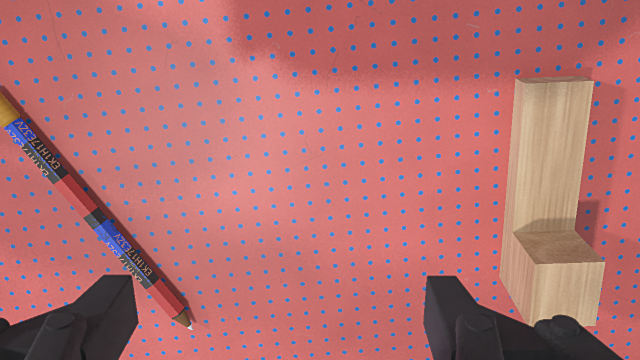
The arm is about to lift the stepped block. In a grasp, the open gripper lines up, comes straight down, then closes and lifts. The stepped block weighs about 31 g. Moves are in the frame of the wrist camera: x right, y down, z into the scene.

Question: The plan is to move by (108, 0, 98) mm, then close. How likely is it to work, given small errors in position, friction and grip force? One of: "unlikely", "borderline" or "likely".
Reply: likely
